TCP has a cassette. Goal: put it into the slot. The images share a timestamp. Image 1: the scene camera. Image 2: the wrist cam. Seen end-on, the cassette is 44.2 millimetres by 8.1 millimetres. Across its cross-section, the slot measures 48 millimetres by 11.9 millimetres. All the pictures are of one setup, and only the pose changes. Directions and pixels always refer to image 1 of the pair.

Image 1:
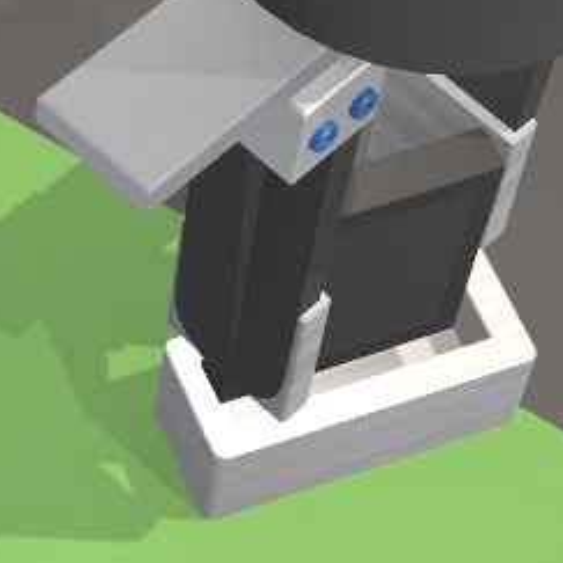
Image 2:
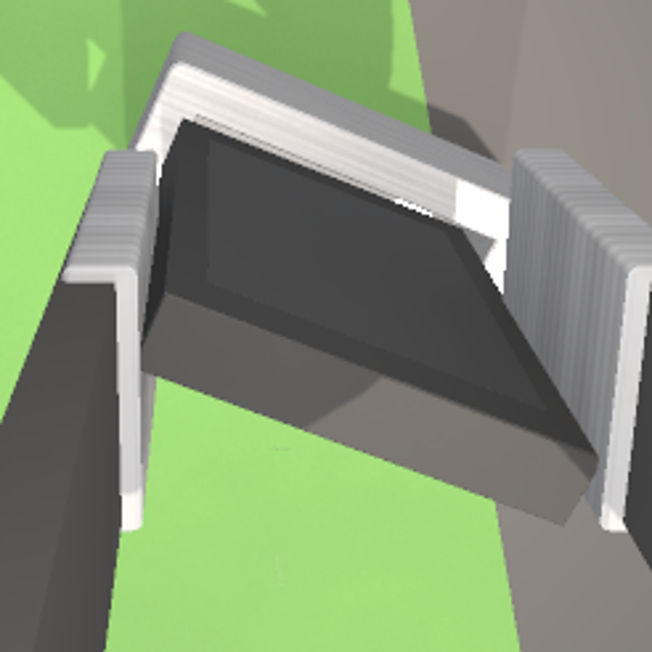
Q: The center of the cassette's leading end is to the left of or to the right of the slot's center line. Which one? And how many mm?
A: Left, 4.1 mm

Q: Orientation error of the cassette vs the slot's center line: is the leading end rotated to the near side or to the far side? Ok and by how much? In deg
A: Far side, 1°

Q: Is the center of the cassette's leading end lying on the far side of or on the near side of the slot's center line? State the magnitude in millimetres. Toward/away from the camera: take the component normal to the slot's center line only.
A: Near side, 1.1 mm

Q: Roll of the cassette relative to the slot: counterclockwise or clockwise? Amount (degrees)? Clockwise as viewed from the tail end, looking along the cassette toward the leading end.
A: Counterclockwise, 1°
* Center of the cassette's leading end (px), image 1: (327, 347)
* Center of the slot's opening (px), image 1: (351, 348)
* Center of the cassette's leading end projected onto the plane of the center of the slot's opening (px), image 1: (327, 348)

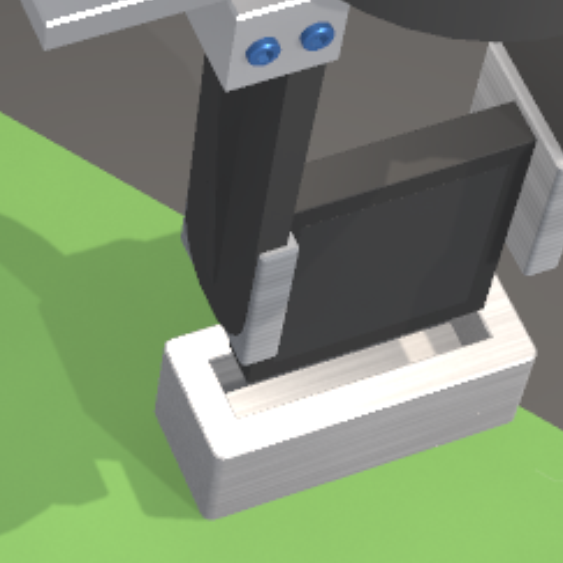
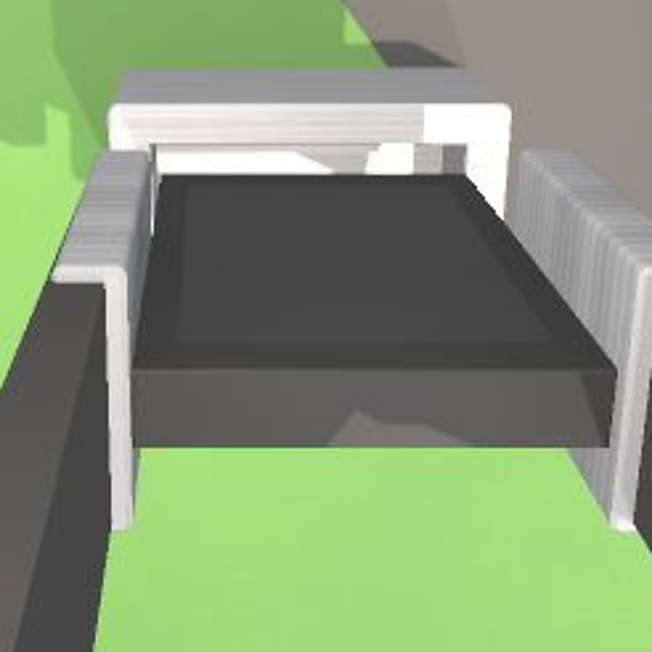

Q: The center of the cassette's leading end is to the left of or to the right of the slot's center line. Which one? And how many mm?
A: 0.0 mm

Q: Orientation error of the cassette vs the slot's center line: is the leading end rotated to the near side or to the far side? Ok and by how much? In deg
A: 0°

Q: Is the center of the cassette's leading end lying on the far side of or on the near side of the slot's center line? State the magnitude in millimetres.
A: 0.0 mm

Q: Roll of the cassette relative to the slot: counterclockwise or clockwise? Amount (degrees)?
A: 0°
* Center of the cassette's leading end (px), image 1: (356, 327)
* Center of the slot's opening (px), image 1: (351, 348)
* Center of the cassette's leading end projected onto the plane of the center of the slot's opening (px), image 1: (351, 348)

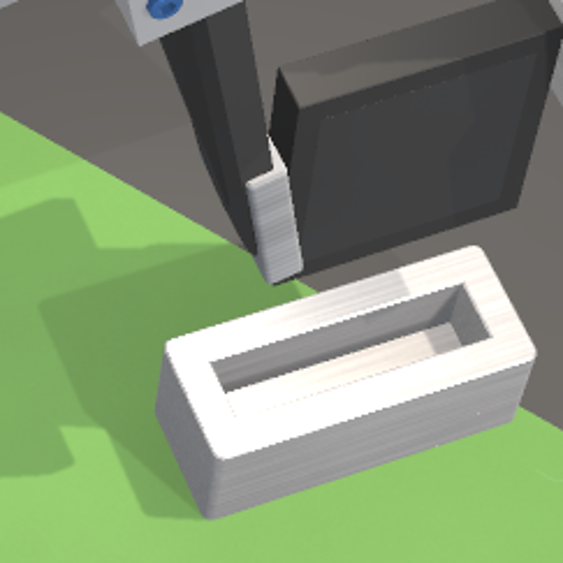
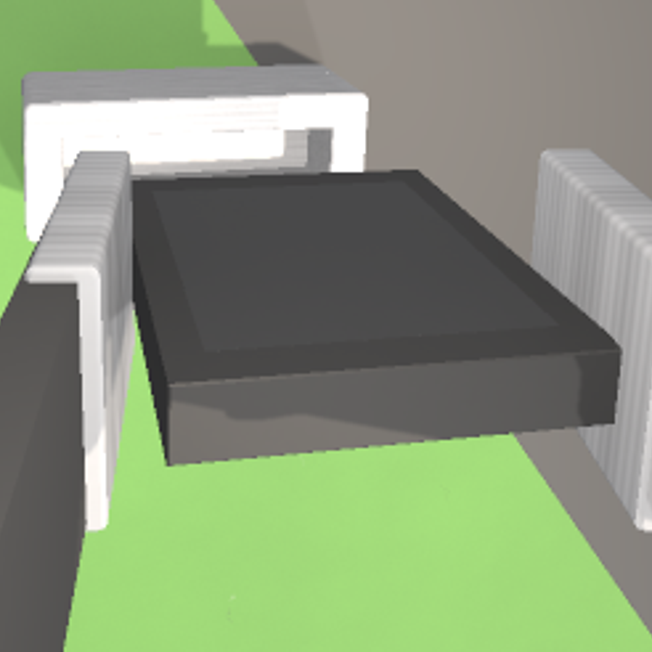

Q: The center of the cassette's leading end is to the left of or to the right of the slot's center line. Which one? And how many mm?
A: Right, 0.6 mm

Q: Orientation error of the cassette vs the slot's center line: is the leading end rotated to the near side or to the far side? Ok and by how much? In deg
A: Far side, 1°

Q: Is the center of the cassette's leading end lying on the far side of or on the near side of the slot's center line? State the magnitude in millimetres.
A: Far side, 6.3 mm

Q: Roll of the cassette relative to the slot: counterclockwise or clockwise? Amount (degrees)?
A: 0°
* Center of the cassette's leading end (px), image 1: (385, 228)
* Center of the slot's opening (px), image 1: (351, 348)
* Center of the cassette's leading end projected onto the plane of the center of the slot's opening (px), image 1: (362, 319)

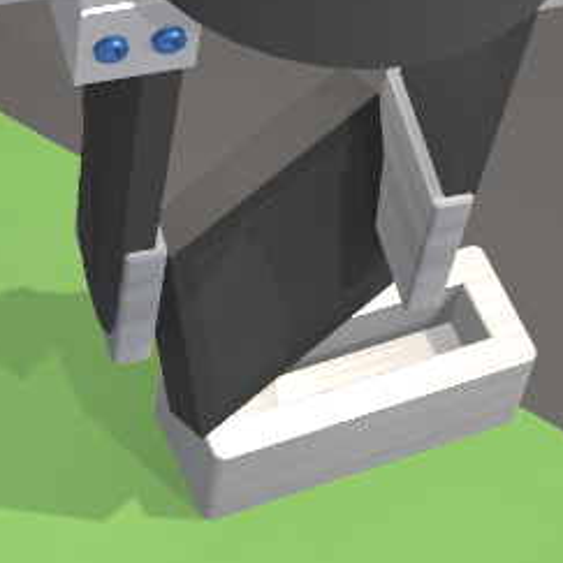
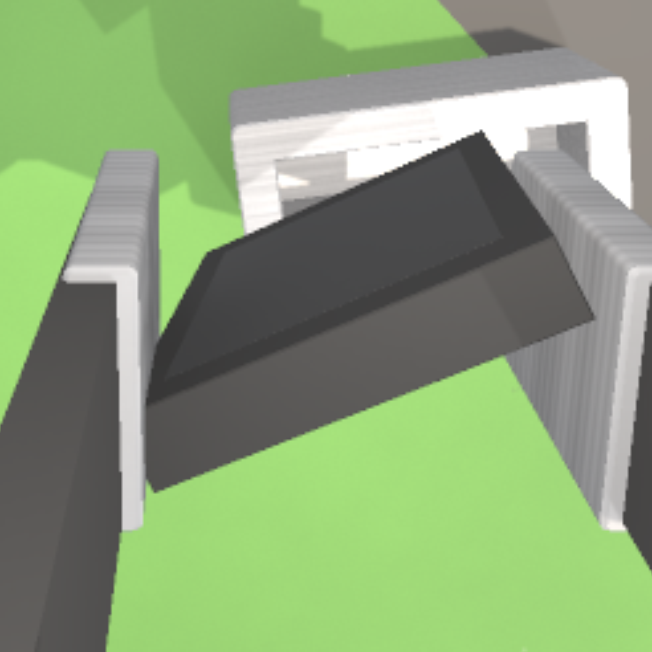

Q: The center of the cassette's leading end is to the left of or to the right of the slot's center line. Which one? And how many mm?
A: Left, 11.4 mm

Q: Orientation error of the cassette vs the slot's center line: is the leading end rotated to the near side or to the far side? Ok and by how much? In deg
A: Near side, 1°

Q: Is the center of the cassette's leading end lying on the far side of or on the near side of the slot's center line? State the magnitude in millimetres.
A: Near side, 8.7 mm

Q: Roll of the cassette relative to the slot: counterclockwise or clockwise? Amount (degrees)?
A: Counterclockwise, 20°
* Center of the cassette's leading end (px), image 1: (283, 346)
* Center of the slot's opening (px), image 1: (351, 348)
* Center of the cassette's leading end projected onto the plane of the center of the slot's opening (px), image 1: (277, 375)

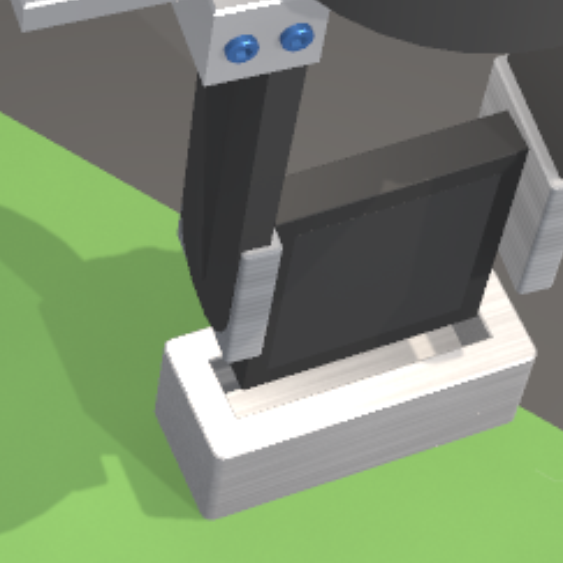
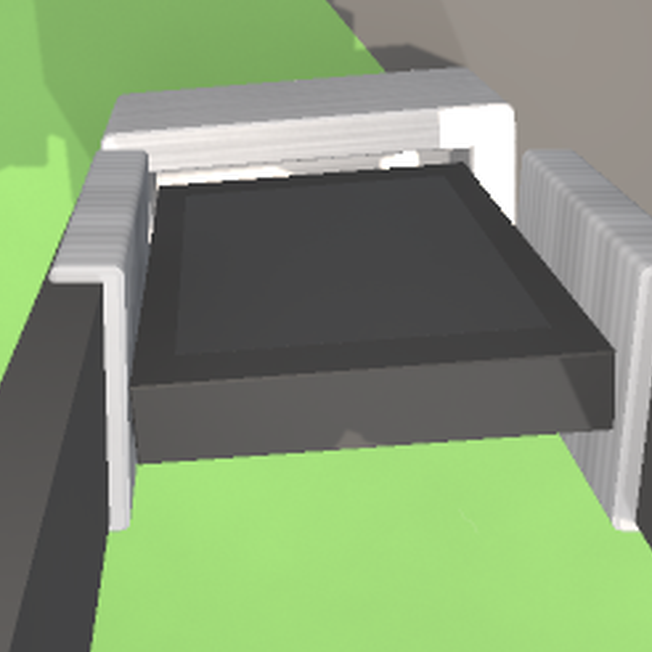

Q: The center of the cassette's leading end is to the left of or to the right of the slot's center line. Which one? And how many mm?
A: Left, 0.7 mm

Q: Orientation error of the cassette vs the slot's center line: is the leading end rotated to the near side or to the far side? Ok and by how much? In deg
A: 0°

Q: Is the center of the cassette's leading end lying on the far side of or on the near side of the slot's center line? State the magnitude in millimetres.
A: Far side, 0.8 mm

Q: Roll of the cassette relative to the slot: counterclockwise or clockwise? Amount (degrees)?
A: 0°
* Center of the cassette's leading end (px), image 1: (351, 334)
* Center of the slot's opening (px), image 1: (351, 348)
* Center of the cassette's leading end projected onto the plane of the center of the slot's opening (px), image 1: (348, 343)
